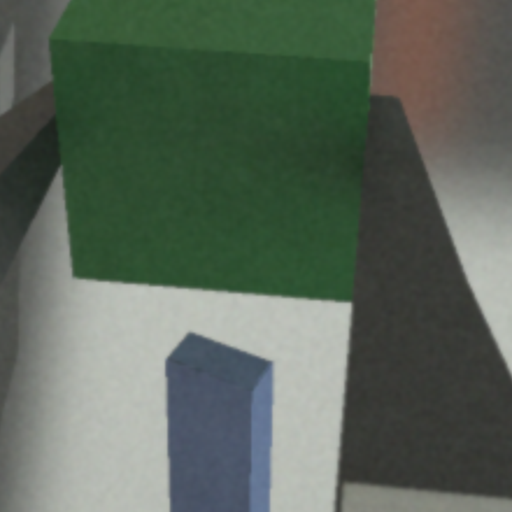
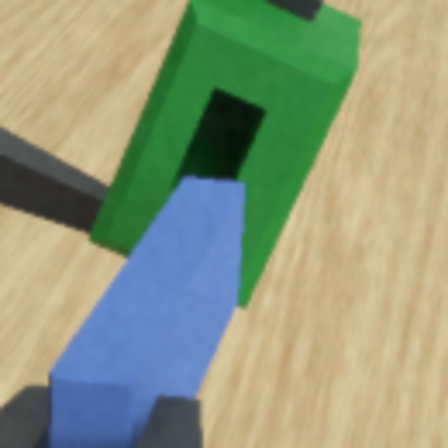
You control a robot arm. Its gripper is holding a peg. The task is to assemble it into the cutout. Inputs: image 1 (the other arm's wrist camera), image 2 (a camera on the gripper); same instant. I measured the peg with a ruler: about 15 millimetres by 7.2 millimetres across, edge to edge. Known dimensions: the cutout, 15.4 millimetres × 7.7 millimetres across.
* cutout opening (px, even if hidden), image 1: [237, 247]
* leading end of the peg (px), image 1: [219, 358]
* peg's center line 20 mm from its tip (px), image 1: [219, 454]
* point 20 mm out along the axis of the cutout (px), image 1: [238, 351]
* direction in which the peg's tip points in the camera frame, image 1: [0.03, -0.89, -0.45]
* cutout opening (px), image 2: [218, 150]
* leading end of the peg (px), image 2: [211, 239]
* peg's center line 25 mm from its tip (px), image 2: [174, 306]
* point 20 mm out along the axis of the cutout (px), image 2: [202, 192]
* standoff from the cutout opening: 25.2 mm
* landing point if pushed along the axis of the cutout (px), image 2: [230, 182]
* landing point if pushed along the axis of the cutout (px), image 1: [217, 230]

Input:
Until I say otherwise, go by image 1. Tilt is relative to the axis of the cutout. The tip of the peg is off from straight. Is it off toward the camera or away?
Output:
away

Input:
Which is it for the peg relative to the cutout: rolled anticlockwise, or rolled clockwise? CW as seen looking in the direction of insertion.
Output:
anticlockwise

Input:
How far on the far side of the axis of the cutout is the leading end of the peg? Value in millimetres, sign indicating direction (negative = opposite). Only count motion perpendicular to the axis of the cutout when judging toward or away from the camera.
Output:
3.7
